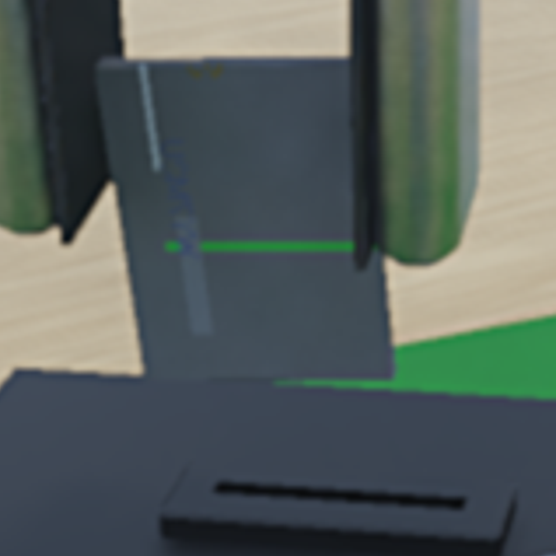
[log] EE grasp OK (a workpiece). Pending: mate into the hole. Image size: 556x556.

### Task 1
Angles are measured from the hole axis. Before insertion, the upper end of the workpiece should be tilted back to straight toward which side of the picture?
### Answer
Right

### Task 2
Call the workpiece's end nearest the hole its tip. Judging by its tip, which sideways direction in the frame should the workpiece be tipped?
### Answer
Left

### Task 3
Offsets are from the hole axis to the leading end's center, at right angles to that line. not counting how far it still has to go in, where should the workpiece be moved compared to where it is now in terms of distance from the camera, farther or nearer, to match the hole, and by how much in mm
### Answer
nearer, 4.6 mm

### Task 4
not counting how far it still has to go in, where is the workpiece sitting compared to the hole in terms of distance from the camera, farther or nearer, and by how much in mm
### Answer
farther, 4.6 mm

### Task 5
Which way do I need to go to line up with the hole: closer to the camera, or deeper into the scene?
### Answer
Closer to the camera.

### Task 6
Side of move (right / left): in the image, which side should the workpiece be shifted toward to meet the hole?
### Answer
Right

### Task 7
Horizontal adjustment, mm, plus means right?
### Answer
5.8 mm

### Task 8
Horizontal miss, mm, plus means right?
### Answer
-5.8 mm

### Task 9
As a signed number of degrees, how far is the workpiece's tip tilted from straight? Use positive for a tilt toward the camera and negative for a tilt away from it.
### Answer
-3°

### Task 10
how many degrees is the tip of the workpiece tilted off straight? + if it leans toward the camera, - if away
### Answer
-3°

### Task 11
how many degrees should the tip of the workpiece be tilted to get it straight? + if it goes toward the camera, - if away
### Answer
+3°
